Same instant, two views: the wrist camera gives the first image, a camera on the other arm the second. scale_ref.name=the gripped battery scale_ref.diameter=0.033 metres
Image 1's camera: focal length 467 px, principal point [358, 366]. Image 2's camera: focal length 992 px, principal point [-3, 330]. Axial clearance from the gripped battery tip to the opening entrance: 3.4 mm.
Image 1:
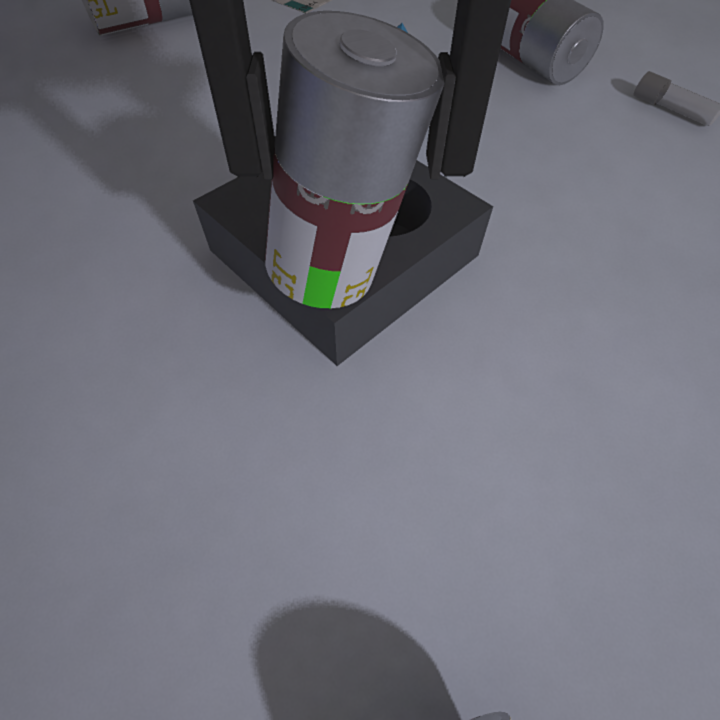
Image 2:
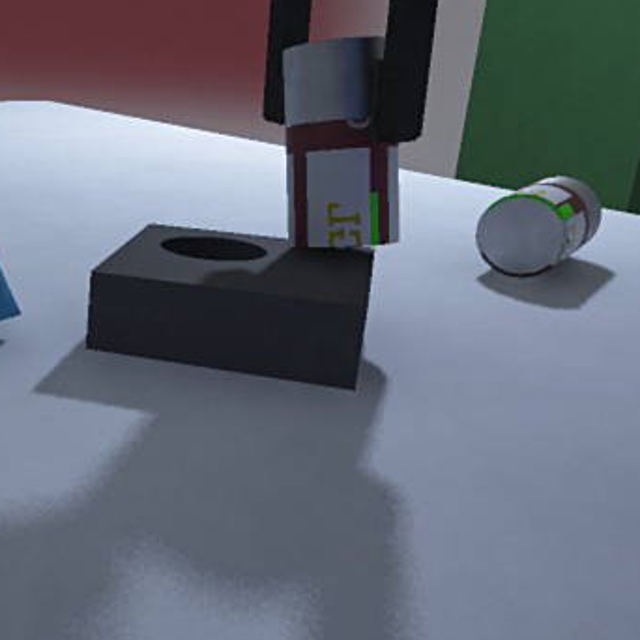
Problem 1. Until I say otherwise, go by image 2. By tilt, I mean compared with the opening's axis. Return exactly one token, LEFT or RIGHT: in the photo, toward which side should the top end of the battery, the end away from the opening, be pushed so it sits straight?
RIGHT
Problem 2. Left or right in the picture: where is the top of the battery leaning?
Left
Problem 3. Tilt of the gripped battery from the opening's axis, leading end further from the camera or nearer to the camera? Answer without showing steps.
Nearer
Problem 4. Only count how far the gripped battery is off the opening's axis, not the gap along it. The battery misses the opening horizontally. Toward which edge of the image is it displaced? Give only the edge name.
right
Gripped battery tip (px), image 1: [320, 266]
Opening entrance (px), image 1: [383, 203]
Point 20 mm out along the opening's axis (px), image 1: [387, 150]
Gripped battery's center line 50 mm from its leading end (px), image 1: [355, 105]
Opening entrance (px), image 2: [213, 248]
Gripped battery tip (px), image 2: [342, 244]
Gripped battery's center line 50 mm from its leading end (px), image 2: [339, 81]
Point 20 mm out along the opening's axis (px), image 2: [219, 185]
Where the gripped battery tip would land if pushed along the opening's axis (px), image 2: [341, 255]
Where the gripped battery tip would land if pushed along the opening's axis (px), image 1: [320, 274]
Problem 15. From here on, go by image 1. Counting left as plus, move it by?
-21 mm
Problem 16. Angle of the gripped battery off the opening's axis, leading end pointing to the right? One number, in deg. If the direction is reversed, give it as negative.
-12
